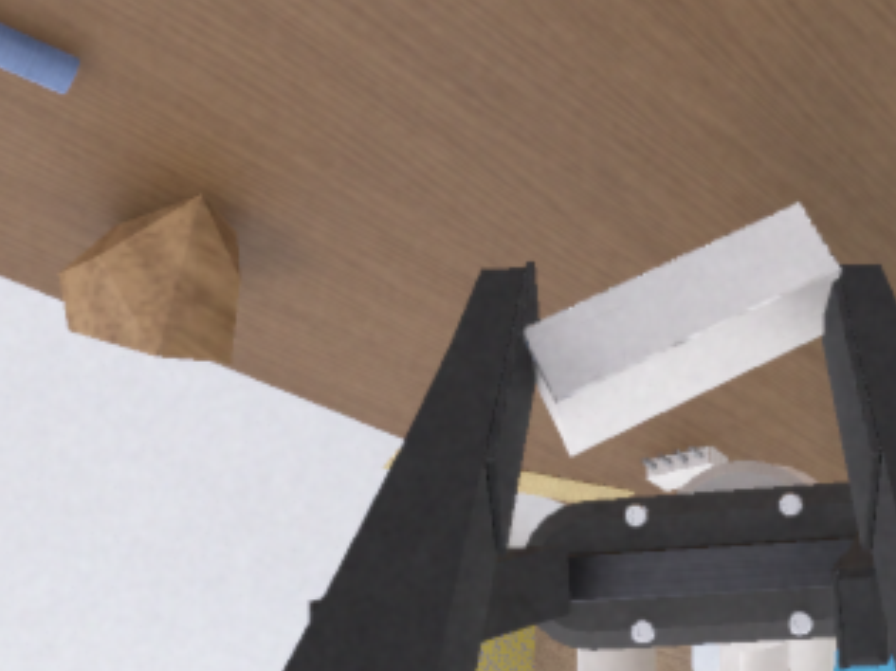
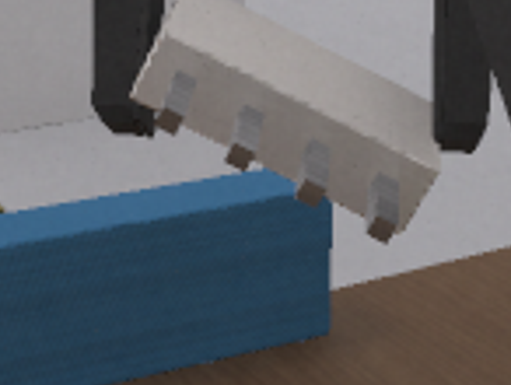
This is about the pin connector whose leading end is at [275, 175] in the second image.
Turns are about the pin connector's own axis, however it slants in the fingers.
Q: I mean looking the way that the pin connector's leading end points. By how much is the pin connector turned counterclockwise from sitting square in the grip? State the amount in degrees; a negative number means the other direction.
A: 26
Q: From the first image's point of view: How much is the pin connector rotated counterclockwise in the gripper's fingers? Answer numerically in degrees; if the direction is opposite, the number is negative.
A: 26
